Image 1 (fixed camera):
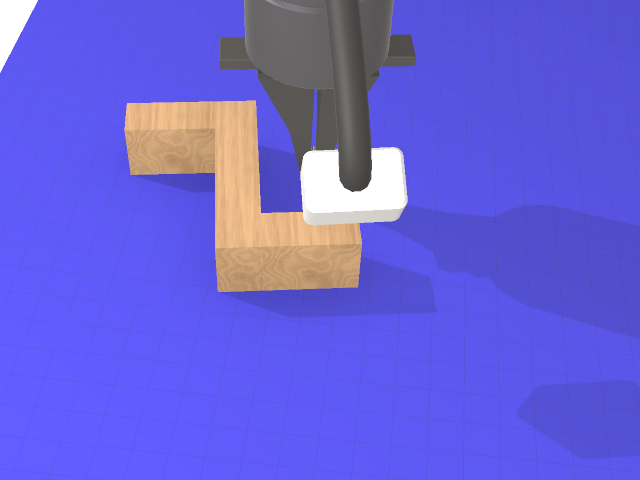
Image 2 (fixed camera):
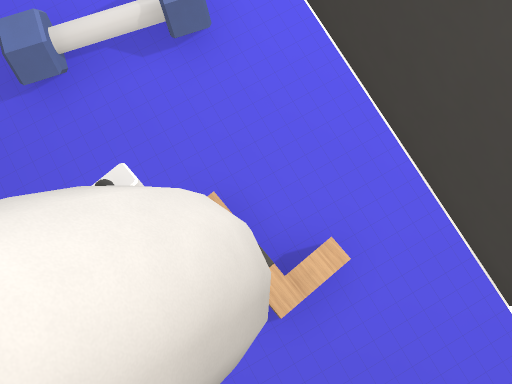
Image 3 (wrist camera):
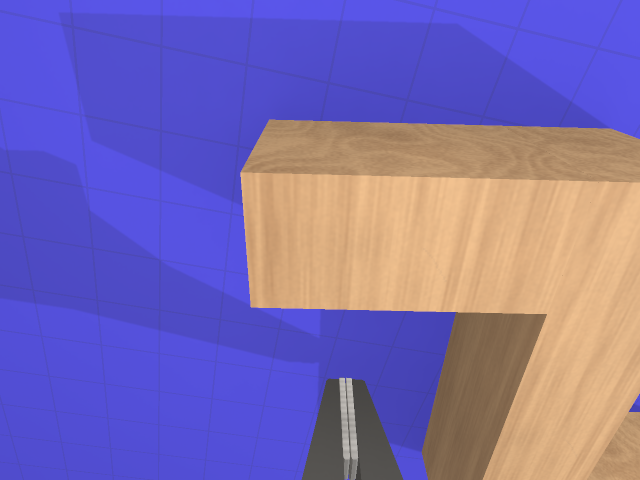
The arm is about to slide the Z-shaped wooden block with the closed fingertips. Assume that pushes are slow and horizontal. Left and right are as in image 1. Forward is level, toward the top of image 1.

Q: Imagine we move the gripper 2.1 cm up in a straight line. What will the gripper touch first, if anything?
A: Nothing
